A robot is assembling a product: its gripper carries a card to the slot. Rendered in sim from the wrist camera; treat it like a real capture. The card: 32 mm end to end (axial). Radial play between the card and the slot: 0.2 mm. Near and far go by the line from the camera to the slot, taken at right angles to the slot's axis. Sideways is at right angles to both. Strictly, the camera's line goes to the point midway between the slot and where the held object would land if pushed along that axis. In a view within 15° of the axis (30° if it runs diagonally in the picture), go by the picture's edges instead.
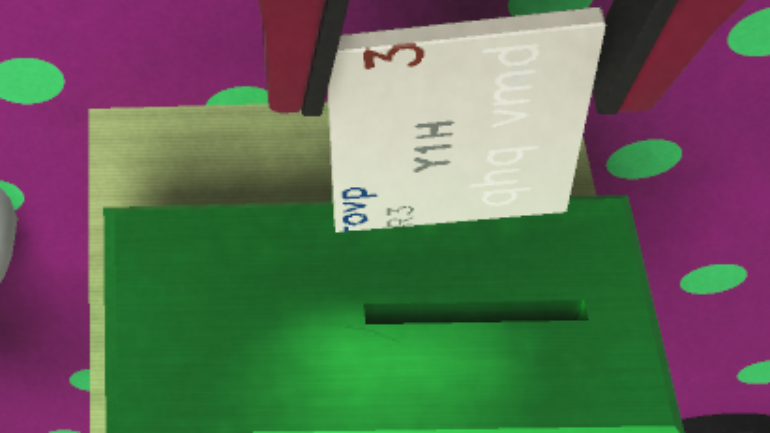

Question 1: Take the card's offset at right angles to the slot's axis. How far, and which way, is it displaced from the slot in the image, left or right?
6.2 mm left
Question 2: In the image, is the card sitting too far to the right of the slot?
No
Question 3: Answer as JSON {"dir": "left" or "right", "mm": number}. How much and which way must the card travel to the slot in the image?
{"dir": "right", "mm": 6.2}
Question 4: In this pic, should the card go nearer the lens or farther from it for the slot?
Nearer
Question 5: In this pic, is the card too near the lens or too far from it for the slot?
Too far
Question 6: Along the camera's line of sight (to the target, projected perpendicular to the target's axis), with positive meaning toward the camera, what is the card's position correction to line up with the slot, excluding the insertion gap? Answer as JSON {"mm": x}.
{"mm": 3.3}
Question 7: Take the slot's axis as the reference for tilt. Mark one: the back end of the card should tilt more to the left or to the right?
right
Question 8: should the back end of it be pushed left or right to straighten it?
right
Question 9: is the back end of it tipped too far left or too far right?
left
